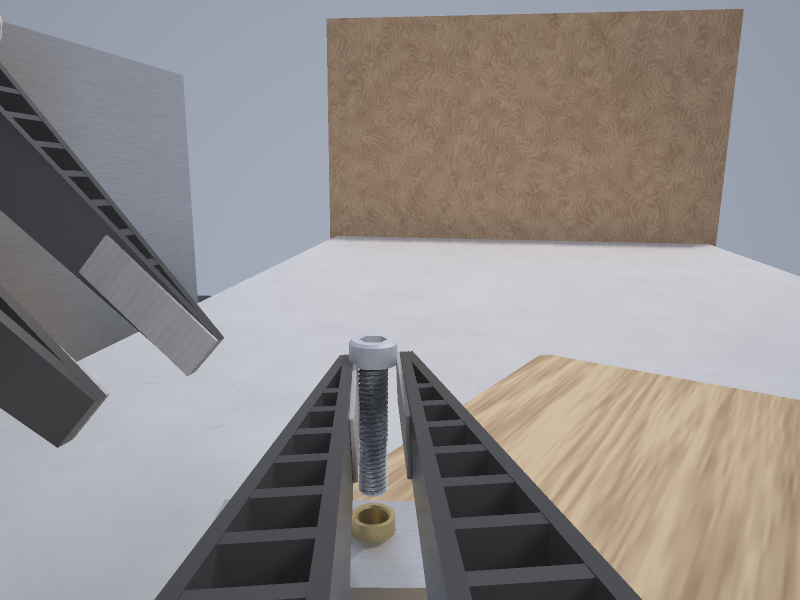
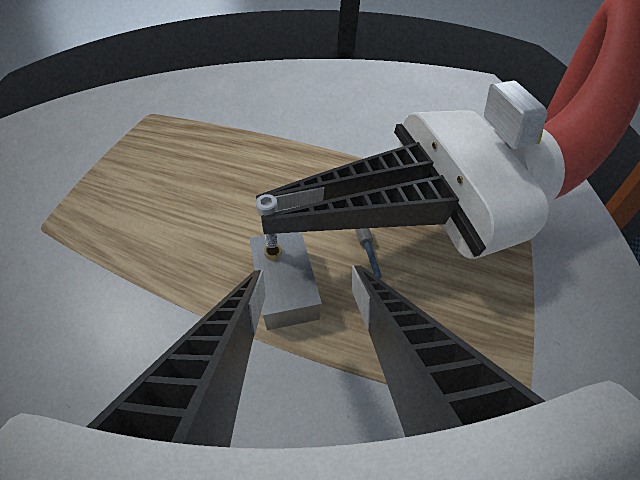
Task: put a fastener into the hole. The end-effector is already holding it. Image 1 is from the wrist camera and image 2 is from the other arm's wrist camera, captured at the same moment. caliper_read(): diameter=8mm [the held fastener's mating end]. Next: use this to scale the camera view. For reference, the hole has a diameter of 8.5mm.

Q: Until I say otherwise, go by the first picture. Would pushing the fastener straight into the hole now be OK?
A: Yes. It's lined up and straight, so push it straight in.
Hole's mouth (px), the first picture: (373, 514)
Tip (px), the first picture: (373, 489)
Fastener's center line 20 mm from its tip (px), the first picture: (373, 419)
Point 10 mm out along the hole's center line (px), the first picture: (373, 481)
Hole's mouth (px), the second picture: (272, 249)
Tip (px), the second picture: (271, 243)
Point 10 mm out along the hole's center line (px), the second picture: (271, 241)
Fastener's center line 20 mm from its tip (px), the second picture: (269, 225)
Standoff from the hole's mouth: 7.4 mm
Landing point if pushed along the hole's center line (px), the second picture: (272, 249)
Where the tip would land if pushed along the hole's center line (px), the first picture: (373, 514)
